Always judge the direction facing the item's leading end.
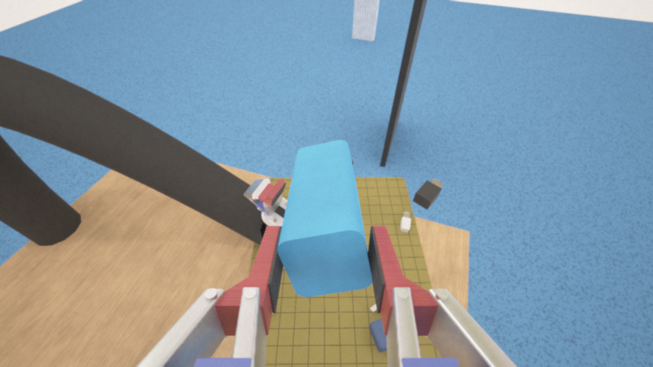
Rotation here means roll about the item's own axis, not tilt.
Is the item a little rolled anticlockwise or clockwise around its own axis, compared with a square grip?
clockwise
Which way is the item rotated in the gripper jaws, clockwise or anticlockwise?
clockwise
